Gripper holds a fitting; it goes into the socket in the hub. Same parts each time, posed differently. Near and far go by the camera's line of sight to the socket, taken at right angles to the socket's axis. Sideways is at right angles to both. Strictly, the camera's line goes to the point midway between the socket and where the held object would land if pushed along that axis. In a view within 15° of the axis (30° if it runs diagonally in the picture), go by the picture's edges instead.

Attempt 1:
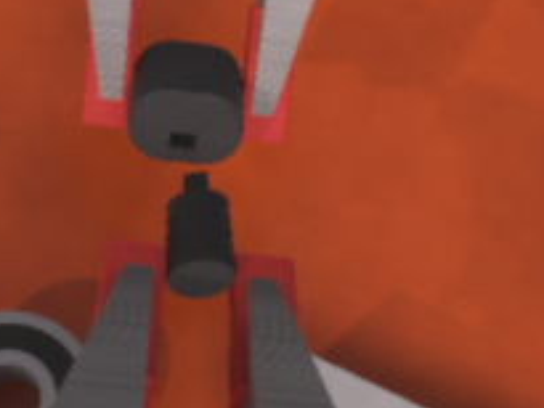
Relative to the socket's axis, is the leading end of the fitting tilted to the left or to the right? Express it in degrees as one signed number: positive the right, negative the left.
-2
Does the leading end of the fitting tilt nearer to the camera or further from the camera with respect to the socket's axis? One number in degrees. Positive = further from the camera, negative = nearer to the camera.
13
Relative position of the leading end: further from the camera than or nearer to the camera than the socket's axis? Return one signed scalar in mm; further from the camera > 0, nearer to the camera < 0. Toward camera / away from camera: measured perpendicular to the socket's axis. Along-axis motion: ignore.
2
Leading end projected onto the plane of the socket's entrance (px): (197, 148)

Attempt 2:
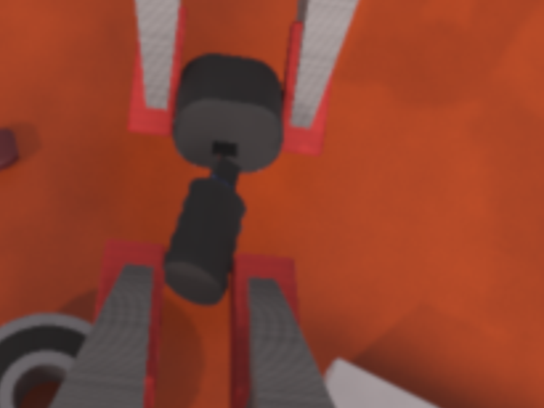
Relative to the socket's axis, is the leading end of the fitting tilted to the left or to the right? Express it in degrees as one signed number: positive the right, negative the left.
7
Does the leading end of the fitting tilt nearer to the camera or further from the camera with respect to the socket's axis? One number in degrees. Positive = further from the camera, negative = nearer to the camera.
5
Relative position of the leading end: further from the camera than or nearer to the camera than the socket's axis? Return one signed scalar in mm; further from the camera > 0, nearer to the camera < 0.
-6
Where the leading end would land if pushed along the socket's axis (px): (228, 121)

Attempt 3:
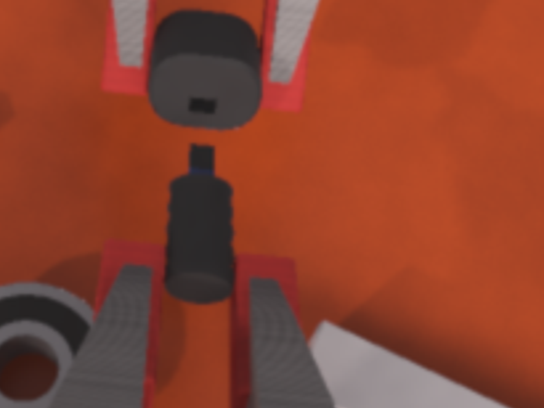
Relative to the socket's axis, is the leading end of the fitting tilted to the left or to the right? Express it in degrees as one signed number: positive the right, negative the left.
0
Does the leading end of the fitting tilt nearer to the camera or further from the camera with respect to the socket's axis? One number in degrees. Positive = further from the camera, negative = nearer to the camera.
0
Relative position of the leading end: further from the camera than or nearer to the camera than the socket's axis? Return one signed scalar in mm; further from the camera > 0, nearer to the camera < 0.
0
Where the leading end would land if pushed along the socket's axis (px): (202, 105)

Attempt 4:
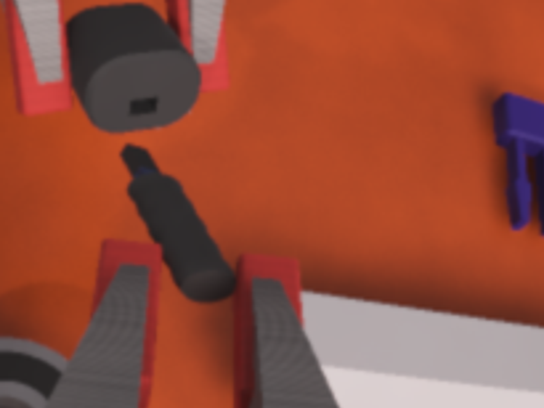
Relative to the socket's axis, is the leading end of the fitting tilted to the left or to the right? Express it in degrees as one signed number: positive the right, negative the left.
0
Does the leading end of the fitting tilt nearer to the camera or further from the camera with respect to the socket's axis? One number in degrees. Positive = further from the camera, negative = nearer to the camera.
0
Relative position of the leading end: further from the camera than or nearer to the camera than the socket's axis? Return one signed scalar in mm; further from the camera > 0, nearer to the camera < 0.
4
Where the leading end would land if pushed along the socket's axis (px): (124, 136)

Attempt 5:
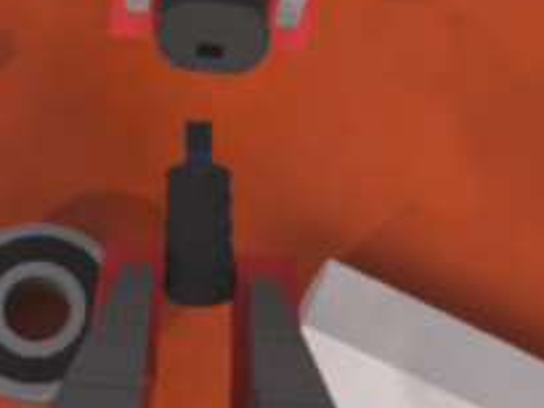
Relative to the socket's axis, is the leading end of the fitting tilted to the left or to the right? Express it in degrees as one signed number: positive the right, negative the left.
-1
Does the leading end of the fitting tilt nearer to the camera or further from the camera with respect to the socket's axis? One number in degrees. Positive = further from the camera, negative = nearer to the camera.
-7
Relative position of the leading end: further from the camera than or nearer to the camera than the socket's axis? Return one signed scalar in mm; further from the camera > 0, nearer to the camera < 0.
0
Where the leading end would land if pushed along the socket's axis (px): (198, 50)

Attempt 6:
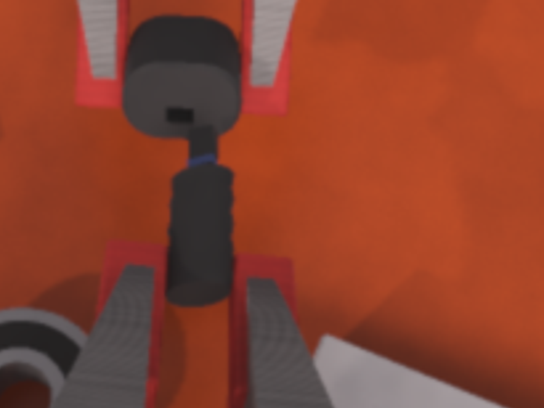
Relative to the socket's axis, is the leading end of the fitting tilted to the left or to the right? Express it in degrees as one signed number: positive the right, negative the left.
0
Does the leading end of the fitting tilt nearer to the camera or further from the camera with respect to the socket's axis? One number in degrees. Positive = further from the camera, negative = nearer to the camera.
-10
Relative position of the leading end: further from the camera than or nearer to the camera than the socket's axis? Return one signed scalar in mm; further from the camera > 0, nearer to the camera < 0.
-1
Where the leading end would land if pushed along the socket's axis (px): (204, 110)

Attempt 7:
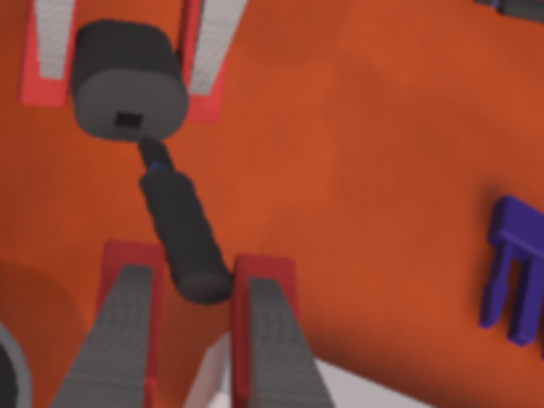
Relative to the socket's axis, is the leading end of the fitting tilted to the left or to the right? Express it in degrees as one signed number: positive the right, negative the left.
-5
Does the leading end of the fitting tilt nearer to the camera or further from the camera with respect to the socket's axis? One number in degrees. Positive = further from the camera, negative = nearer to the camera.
-2
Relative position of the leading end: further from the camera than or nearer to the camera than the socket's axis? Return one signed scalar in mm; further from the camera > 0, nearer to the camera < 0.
-3
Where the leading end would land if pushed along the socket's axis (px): (141, 104)
